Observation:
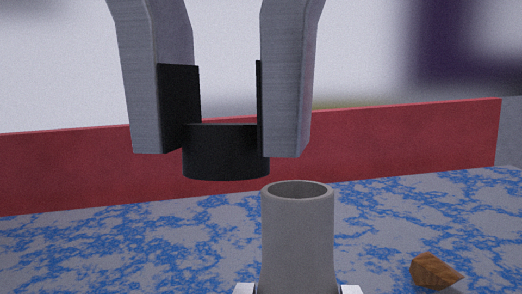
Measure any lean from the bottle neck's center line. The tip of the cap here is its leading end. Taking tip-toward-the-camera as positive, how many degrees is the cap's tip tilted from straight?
5.2 degrees
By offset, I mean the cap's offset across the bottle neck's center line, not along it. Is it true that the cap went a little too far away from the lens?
Yes
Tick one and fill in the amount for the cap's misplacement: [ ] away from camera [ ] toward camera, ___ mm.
Away from camera, 10 mm
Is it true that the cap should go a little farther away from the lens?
No
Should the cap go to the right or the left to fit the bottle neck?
It should go to the right.
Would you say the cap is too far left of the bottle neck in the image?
Yes
